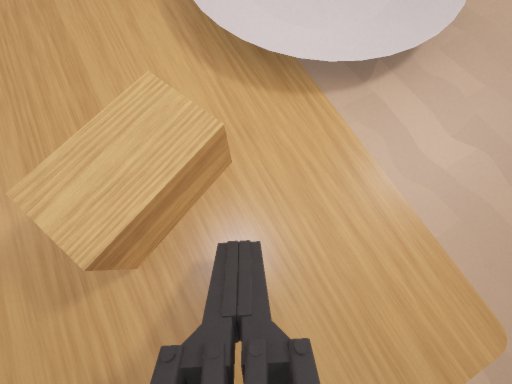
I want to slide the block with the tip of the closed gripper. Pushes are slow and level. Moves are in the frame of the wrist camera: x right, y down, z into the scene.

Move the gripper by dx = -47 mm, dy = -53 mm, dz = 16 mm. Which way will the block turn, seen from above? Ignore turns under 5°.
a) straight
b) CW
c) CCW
c
